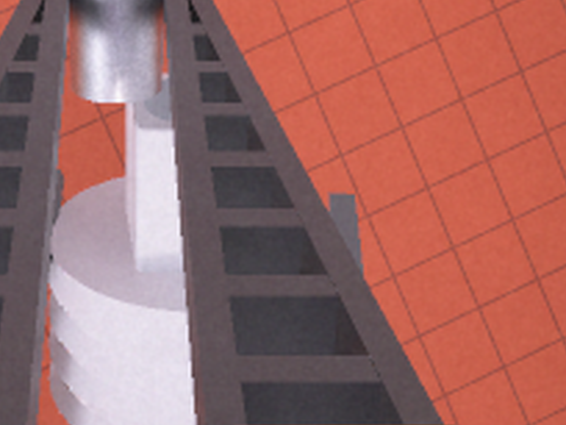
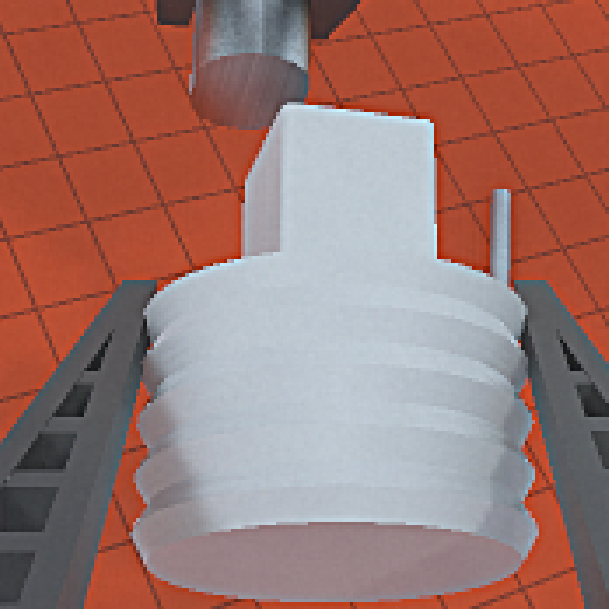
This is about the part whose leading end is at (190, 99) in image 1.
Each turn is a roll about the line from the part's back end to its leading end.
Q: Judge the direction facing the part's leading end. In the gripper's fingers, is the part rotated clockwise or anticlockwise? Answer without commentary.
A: Anticlockwise
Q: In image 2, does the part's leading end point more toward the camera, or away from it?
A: Away
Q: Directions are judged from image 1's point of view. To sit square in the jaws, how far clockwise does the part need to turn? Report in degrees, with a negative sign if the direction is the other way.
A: 14.6
